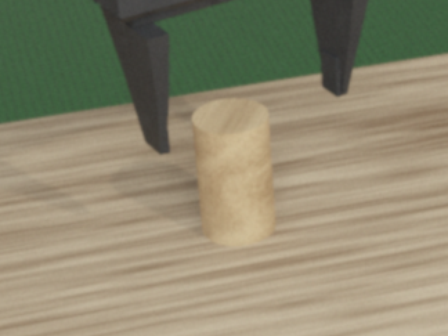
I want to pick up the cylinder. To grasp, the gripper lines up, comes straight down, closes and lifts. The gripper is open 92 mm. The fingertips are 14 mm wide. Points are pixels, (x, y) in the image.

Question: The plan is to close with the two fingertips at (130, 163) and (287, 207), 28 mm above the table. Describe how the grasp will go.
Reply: It's held firmly, and lifts cleanly.
